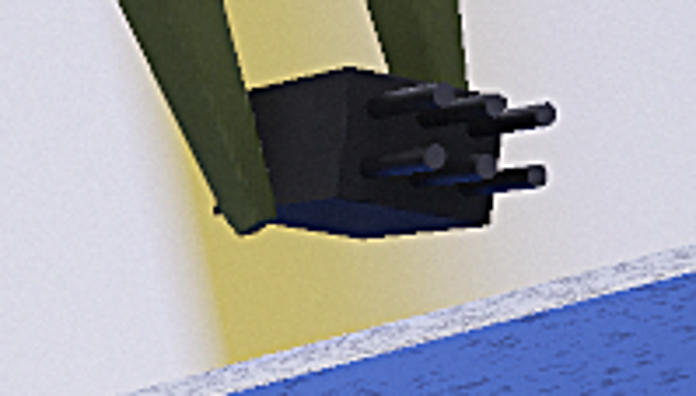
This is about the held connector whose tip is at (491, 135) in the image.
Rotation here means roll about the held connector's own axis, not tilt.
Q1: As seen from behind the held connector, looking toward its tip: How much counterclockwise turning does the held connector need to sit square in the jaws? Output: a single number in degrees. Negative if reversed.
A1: -19

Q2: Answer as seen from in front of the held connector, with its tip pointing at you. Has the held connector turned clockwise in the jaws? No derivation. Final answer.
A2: Yes

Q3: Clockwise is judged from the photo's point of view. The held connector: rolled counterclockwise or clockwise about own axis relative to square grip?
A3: Clockwise

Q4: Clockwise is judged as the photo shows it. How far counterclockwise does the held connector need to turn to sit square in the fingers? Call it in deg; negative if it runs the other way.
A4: 19

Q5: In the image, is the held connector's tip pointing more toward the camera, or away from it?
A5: Toward
